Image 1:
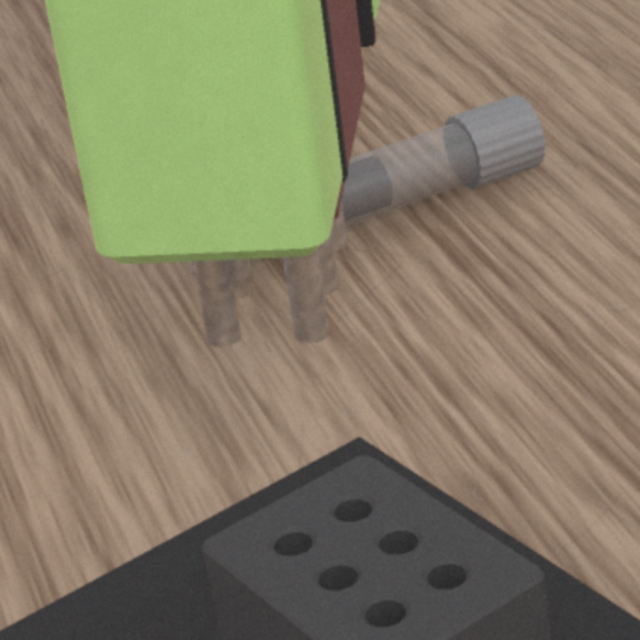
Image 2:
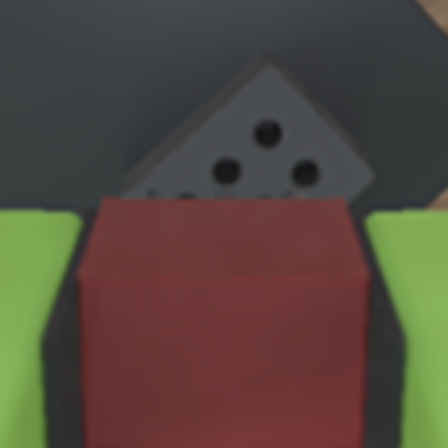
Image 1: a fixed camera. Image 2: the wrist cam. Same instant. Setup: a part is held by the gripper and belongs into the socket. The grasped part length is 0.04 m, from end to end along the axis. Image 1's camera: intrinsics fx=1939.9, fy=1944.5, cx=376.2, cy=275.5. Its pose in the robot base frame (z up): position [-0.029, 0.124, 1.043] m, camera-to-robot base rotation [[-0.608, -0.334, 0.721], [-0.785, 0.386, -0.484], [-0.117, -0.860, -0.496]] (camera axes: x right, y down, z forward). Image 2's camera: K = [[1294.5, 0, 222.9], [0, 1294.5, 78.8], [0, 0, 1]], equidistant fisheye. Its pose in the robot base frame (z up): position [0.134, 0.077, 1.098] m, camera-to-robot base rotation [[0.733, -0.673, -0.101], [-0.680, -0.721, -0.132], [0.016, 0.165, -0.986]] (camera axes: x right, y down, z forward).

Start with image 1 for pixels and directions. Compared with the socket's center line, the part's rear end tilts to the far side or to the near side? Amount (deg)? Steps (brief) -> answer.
Tip at (279, 288)
10 mm back along its center line: (265, 195)
If it were straight, that would be at (263, 194)
The difference has a component of 0.9 px to the near side
At about 5.0 px/mm, that's 0.9 / 5.0 = 0.2 mm
Its rear end leans asin(0.2 / 10) = 1° that way, so its tip points to the far side
Final answer: 1° to the near side

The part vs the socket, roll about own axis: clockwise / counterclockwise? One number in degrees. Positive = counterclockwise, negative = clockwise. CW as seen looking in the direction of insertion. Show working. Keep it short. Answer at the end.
Across its tip, its midline runs from (225, 291) to (333, 286)
Matched to the socket, that would run from (234, 310) to (322, 267)
So it's rolled about 43° clockwise
Final answer: -43

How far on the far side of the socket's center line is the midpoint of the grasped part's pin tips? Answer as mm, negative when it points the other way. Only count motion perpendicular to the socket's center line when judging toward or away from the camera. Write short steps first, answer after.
Image 1: tip at (279, 288), socket at (368, 556)
Image 2: tip at (223, 235), socket at (246, 191)
Let g be the gap along the axis, d the offset away from image 1's camera, and s the offset to the right in image 1
s ≈ -4.5 mm
In image 1 it looks 25.7 mm out along the axis: 0.79 g + 0.61 d + 0.01 s = 25.7
In image 2 it looks -3.4 mm across the axis (right is positive): 1.0 d + 0.07 s = -3.4
Solving: g = 35.0 mm, d = -3.1 mm
Final answer: -3.1

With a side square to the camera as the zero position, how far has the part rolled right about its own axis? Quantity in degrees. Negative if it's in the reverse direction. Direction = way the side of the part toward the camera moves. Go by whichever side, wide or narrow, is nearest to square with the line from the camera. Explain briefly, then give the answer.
Across its tip, its midline runs from (225, 291) to (333, 286)
Square to the camera, that would run from (225, 297) to (333, 280)
So it's rolled about 12° left
Final answer: -12
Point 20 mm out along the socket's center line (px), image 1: (344, 396)
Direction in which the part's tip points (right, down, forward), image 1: [0.10, 0.85, 0.51]
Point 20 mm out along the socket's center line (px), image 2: (251, 230)
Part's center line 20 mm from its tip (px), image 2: (223, 293)
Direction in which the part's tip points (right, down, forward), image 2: [0.00, -0.18, 0.98]
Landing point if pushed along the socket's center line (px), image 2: (219, 166)
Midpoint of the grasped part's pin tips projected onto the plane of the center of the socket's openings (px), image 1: (327, 582)
